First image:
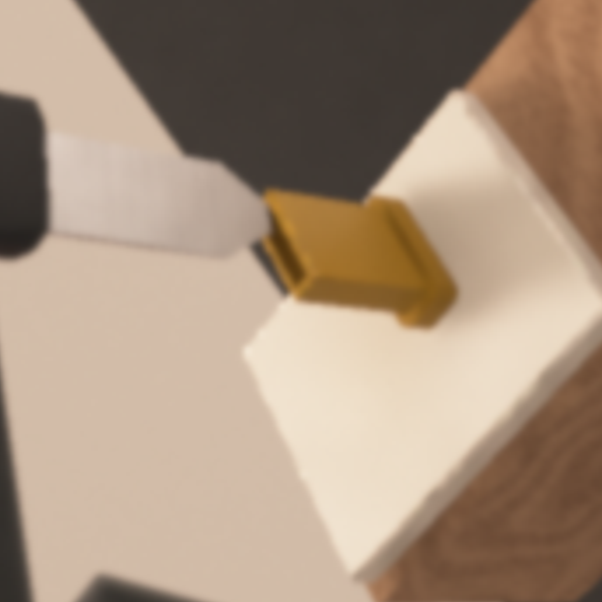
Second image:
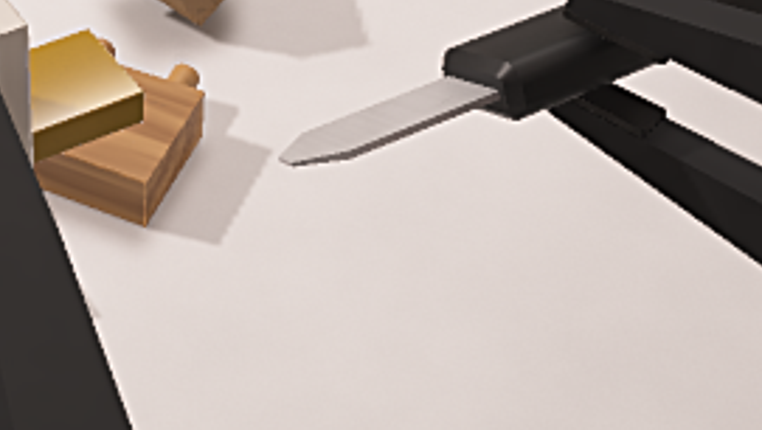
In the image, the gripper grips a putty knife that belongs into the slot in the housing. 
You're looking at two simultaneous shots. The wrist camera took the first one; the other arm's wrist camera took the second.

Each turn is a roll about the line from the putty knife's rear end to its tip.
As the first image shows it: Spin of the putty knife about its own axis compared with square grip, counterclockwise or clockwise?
Clockwise

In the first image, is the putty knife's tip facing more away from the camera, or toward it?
Away
